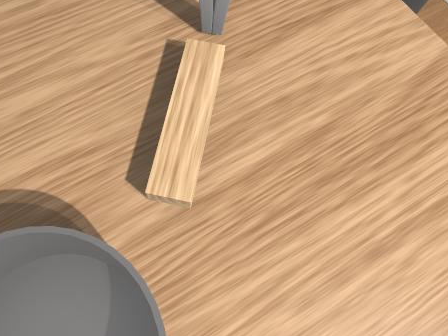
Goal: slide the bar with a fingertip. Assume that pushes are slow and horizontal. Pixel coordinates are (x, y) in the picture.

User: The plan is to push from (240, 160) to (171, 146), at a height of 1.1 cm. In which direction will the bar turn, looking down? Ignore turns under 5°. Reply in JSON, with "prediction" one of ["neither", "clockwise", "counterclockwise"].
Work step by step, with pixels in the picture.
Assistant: In the picture, it goes mostly left.
The center of mass is at (188, 119).
The push's line passes below the center of mass.
Pushing left, below the center of mass, turns it clockwise.
Answer: {"prediction": "clockwise"}
